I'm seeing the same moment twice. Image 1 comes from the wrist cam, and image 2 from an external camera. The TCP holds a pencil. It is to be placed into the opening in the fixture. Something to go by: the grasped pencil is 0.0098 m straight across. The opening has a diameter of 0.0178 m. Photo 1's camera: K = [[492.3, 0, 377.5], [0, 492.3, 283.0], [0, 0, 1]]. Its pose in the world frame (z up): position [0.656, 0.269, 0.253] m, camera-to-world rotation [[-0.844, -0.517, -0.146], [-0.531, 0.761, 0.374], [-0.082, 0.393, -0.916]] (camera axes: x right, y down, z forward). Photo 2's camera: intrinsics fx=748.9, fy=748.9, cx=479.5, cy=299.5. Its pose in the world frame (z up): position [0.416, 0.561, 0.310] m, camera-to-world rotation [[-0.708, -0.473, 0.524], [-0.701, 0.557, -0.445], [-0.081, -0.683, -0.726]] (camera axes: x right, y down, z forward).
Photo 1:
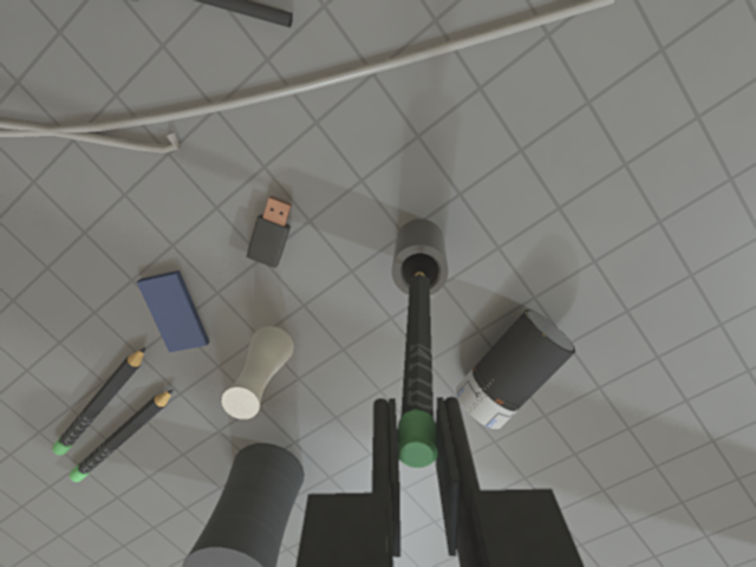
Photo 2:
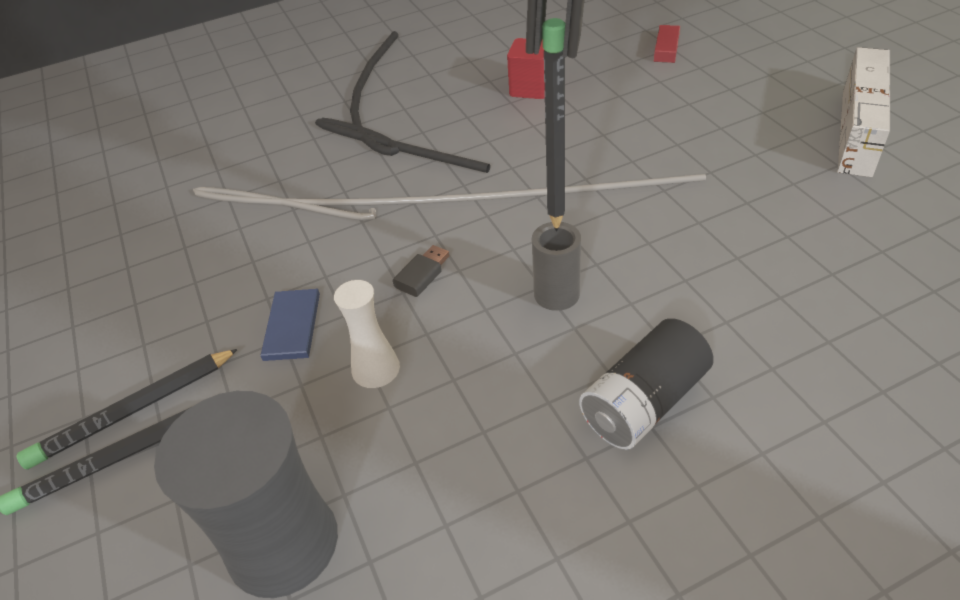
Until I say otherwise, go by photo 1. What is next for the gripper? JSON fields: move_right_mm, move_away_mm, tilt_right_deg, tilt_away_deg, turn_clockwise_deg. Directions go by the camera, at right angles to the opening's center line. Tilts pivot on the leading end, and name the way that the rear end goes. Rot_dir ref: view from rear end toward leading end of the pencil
{"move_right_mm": 0.0, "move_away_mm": 1.2, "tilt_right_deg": 0, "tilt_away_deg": 0, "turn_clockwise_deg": 0}

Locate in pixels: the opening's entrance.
(419, 271)

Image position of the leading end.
(419, 272)

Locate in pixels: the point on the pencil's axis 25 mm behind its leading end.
(419, 295)

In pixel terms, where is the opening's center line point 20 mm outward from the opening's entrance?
(419, 289)

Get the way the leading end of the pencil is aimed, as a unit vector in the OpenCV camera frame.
[0.08, -0.40, 0.91]

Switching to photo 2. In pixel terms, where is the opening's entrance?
(556, 237)

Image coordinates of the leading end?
(556, 230)

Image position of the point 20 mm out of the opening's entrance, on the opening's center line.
(556, 208)

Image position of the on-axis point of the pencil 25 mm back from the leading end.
(556, 193)

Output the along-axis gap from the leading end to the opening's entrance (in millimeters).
3.9

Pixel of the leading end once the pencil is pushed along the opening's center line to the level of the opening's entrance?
(556, 236)

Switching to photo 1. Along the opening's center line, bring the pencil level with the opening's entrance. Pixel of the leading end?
(419, 269)
